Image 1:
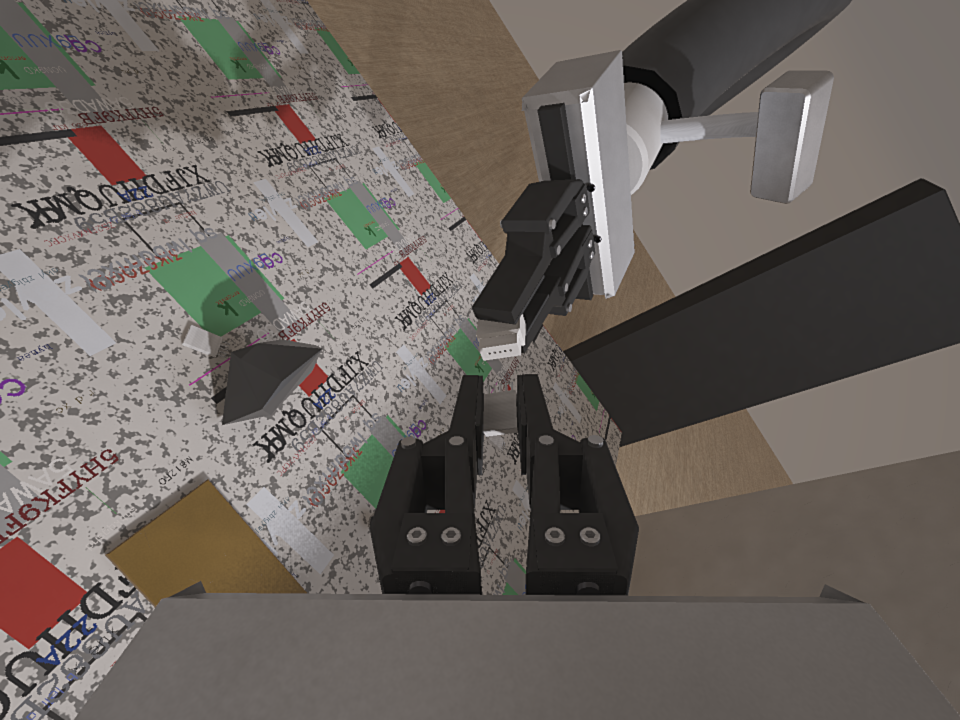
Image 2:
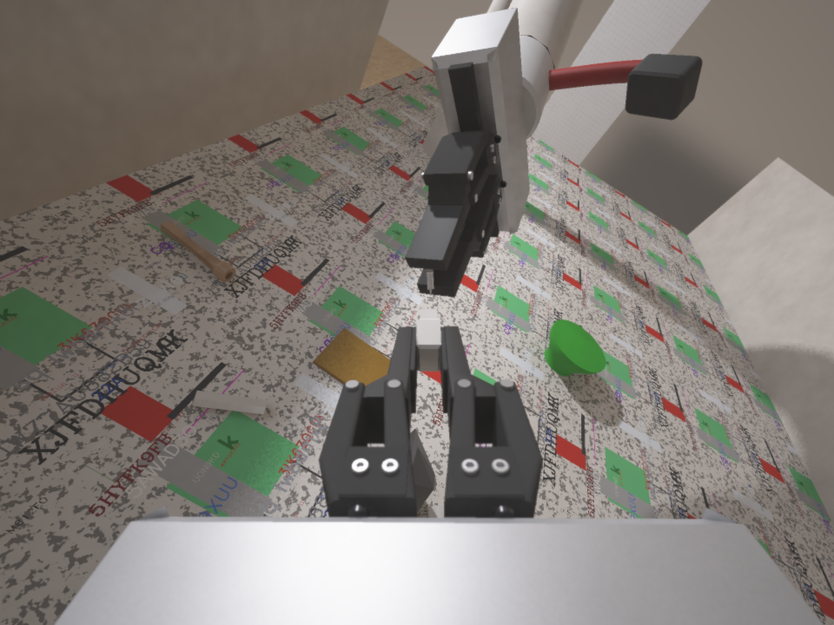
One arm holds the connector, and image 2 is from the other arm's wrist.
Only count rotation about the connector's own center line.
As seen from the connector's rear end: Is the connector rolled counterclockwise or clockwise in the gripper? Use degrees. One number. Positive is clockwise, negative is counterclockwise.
-12
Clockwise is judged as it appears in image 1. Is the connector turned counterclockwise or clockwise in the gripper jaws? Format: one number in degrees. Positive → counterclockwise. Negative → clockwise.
12
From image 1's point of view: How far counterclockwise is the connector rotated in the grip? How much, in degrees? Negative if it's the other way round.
12
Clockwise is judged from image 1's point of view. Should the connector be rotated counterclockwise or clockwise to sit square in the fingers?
clockwise
